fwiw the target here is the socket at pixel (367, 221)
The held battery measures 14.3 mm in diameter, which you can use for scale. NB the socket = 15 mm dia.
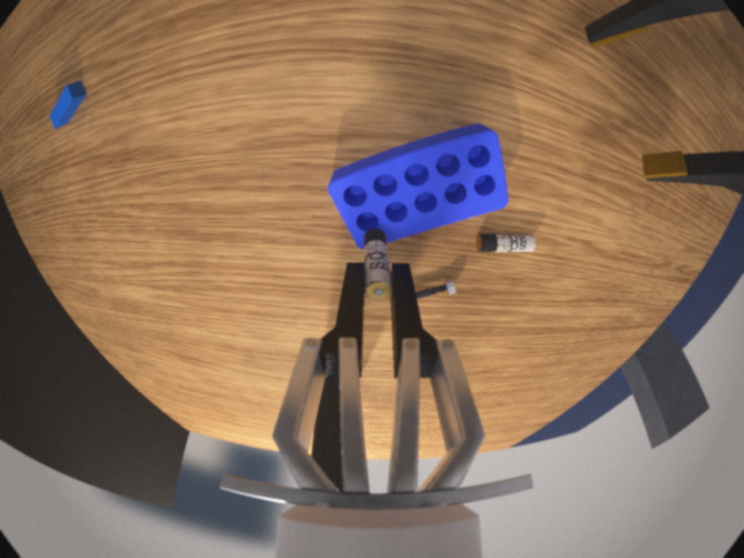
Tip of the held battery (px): (374,237)
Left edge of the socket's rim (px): (356,221)
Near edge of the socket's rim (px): (367,211)
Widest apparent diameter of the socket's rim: 23 px
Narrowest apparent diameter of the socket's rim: 19 px
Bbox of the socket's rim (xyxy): [356, 211, 378, 231]
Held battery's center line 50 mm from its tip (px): (378,291)
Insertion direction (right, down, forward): [0.01, -0.67, 0.74]
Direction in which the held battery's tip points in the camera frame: [-0.03, -0.67, 0.74]
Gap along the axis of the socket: 7.8 mm
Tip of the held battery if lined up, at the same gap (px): (367,228)
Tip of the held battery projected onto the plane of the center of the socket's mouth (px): (374,230)

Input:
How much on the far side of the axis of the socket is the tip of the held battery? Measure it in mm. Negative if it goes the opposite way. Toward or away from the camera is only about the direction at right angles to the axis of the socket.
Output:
7.0

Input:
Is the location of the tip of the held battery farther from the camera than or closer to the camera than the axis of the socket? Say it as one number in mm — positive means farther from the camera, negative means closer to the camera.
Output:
7.0

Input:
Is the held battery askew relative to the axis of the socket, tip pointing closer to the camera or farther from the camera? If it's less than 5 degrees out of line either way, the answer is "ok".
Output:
ok

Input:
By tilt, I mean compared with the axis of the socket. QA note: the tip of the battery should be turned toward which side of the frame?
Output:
Right

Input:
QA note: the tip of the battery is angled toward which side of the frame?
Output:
Left

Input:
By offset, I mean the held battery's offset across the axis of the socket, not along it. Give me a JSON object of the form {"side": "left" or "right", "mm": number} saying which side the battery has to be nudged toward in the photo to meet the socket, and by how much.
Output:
{"side": "left", "mm": 5.1}

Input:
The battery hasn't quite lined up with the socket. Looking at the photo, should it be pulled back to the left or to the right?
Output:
It should be pulled back to the left.
